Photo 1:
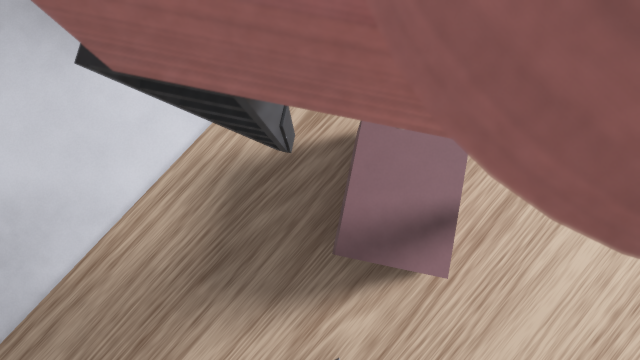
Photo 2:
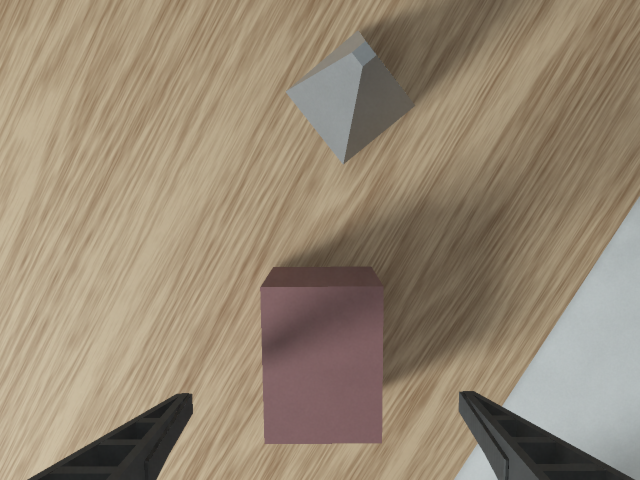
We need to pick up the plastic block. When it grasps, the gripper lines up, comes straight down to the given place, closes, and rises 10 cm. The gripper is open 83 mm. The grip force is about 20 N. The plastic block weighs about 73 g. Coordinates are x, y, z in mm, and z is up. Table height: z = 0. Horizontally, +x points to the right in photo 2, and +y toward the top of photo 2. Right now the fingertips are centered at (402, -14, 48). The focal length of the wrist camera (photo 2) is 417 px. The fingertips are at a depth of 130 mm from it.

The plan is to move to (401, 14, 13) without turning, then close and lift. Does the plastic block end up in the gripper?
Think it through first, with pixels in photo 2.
Open fingertips: (215, 290) and (430, 288)
Their height above the table: 13 mm
Way in: clear.
The fingers overlap it by 23 mm from their tips.
Width at the pads: 40 mm
Once gripped, the pads press on it head-on.
Weight: about 73 g
Center of mass: (322, 347), 22 mm horizontally from the middle of where it's gripped
The pads can hold that.
Answer: Yes.

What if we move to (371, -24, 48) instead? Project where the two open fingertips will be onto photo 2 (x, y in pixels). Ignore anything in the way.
(98, 432) and (360, 430)

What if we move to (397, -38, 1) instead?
(217, 399) and (410, 398)

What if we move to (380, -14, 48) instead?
(124, 403) and (390, 401)

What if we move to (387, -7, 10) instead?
(183, 337) and (391, 335)

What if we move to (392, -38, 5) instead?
(203, 406) and (399, 404)
